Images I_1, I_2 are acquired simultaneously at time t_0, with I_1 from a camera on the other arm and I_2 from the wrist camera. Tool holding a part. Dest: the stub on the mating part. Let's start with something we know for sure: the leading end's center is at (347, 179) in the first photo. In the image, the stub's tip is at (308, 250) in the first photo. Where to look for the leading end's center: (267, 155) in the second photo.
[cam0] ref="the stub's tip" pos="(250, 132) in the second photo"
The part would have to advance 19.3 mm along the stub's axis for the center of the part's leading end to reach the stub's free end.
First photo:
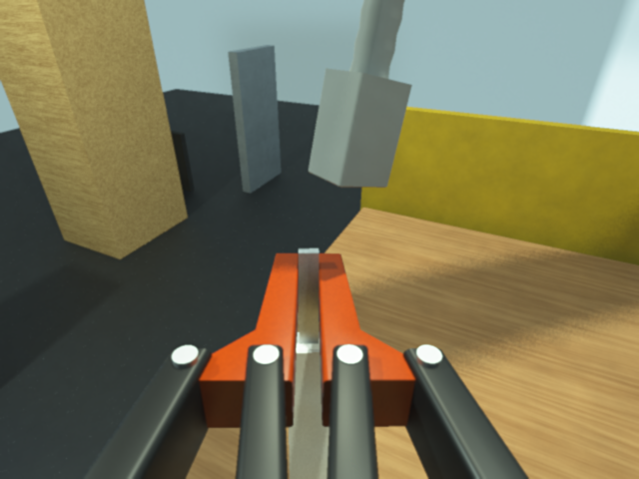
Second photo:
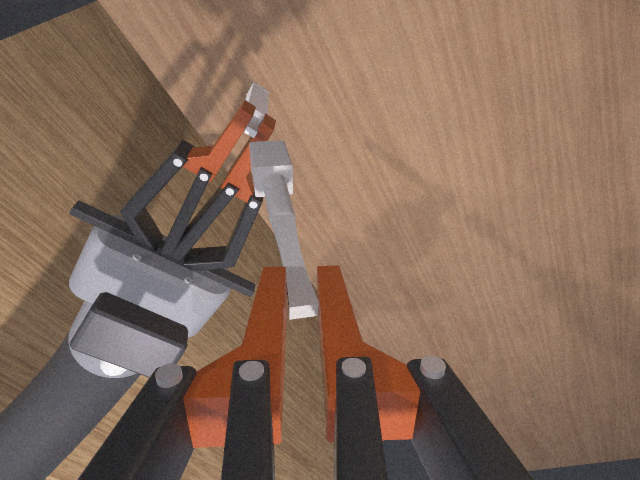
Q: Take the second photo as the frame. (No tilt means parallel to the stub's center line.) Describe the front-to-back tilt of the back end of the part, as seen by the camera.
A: Leaning away from the camera

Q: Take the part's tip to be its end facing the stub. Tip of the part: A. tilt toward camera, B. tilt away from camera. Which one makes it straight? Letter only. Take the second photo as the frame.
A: B

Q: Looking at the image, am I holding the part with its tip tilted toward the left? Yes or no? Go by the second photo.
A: Yes

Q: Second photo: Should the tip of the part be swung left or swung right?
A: It should be swung right.

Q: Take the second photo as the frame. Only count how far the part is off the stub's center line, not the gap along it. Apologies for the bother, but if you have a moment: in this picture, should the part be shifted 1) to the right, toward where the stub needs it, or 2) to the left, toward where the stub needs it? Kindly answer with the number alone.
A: 2

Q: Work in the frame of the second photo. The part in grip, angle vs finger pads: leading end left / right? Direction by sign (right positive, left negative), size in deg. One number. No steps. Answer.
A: -9

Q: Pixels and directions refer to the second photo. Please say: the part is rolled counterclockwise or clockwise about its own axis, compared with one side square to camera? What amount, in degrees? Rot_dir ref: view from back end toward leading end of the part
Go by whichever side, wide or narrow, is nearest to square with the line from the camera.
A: 9° clockwise

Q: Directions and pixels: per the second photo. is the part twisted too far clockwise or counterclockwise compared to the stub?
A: counterclockwise

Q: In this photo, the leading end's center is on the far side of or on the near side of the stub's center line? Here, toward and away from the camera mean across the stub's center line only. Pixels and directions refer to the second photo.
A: Far side

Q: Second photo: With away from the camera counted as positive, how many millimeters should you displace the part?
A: -4.1 mm

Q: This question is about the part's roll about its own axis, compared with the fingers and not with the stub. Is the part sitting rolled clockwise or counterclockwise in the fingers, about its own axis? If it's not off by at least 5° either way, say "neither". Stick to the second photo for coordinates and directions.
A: neither
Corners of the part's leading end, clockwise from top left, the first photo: (306, 171), (353, 173), (388, 187), (340, 187)
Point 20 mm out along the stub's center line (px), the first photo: (308, 176)
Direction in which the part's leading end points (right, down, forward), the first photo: [-0.18, 0.92, 0.35]
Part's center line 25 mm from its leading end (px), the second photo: (273, 181)
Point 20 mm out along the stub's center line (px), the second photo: (248, 144)
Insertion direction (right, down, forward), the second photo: [-0.10, -0.50, 0.86]
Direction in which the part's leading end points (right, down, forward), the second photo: [-0.21, -0.61, 0.77]
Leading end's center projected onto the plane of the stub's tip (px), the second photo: (268, 143)
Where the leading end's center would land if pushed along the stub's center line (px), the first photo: (345, 250)
